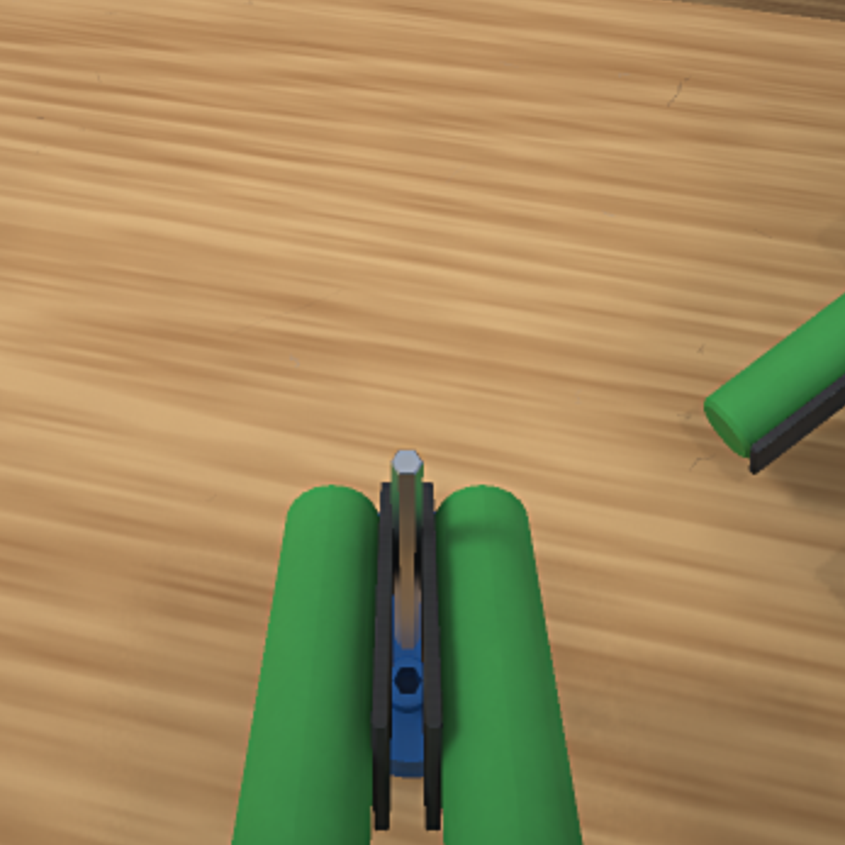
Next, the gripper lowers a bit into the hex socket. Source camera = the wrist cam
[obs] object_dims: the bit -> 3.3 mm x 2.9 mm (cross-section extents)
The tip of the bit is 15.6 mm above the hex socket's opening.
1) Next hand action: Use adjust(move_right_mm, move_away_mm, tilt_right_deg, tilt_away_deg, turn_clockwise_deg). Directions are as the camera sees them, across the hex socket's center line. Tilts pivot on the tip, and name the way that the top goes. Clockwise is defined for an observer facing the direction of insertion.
adjust(0.0, -0.2, 0, 0, -1)
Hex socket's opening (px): [407, 680]
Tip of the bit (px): [407, 639]
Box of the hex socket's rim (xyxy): [393, 667, 421, 693]
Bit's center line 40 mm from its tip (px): [406, 499]
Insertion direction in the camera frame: [0.01, 0.67, 0.75]
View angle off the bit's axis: 20°
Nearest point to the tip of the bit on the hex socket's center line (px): [407, 640]
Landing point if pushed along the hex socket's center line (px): [407, 678]
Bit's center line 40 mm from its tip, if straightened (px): [406, 499]
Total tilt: 0°
